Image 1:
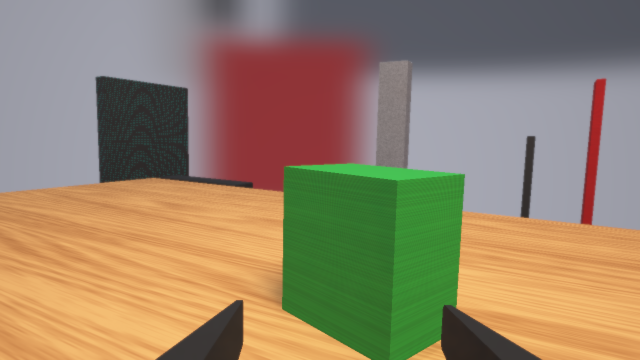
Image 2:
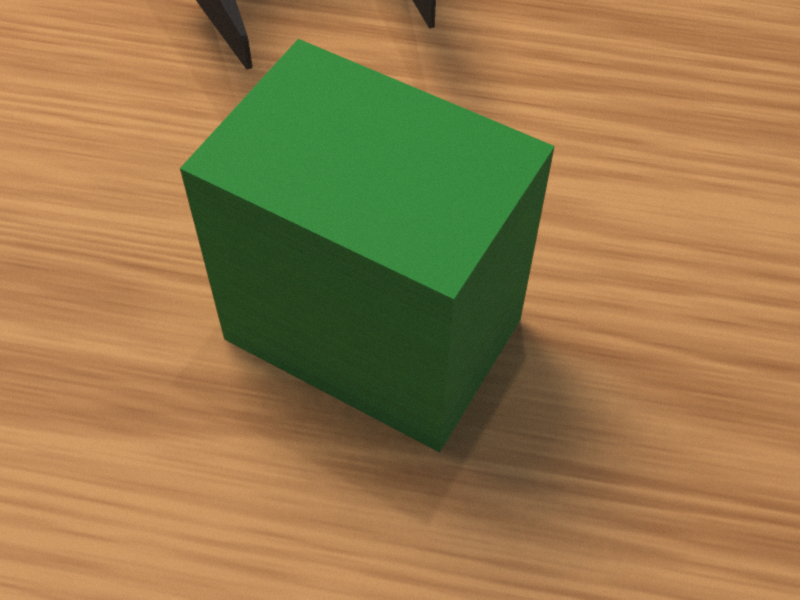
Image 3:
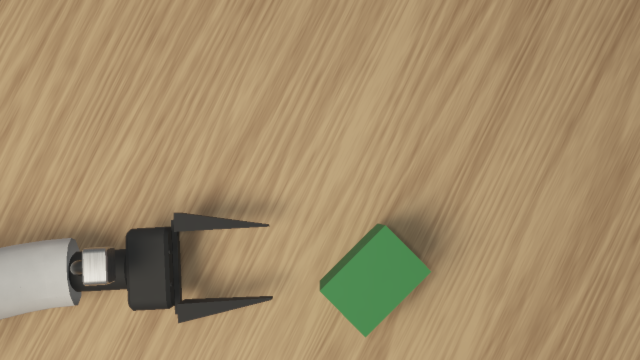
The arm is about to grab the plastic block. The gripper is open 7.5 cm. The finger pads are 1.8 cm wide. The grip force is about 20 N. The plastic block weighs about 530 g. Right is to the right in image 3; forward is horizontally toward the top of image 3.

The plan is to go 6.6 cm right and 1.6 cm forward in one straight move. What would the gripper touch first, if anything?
The plastic block
